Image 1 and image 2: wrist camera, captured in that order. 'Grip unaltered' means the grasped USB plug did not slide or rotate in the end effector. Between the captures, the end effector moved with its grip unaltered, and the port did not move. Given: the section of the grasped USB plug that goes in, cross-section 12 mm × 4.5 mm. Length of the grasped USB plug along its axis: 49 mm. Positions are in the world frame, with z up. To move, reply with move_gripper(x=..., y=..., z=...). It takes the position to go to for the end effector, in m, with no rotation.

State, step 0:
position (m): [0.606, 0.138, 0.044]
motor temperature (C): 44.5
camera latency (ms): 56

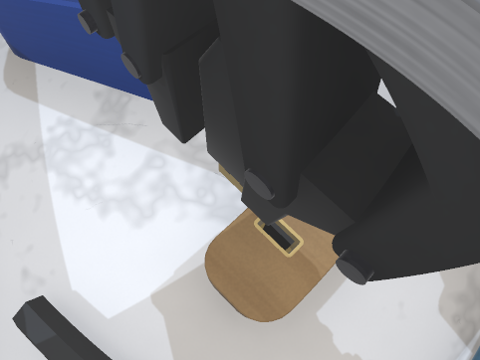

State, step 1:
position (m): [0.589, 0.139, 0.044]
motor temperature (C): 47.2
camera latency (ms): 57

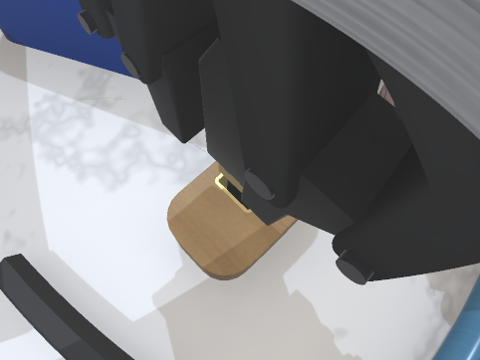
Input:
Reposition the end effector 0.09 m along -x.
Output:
move_gripper(x=0.499, y=0.139, z=0.044)
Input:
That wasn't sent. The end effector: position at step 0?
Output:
[0.606, 0.138, 0.044]
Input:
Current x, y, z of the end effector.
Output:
[0.589, 0.139, 0.044]
